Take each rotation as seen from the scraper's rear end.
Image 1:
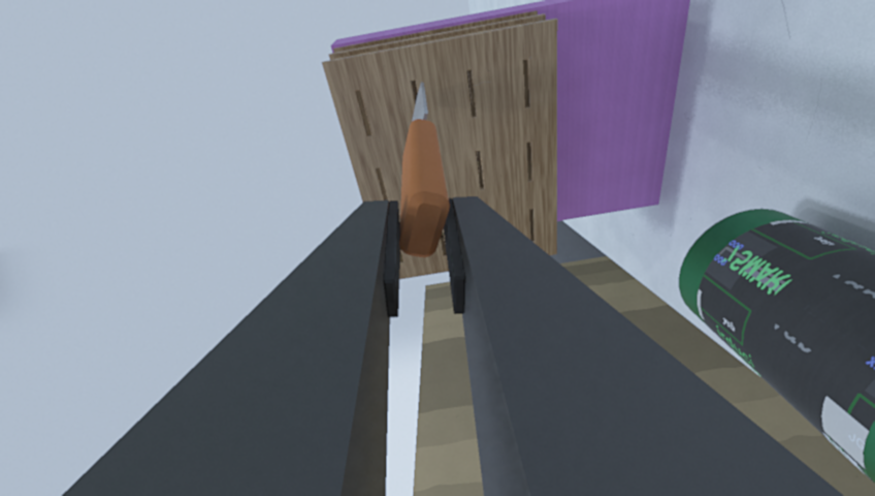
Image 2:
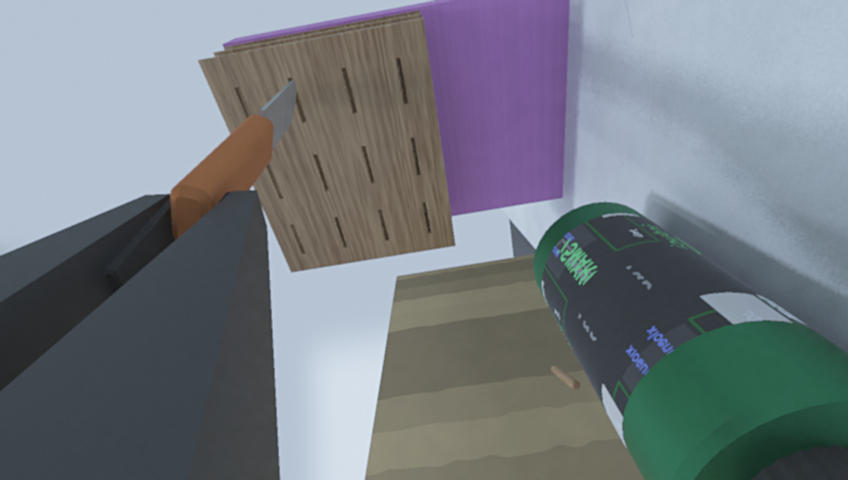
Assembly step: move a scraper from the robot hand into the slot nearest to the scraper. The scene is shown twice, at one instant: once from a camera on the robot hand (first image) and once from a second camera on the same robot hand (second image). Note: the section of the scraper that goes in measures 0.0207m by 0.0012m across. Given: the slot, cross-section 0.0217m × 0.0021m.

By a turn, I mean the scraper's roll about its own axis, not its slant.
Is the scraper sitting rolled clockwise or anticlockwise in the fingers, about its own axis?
Clockwise
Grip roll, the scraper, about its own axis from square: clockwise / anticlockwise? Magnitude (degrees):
16° clockwise
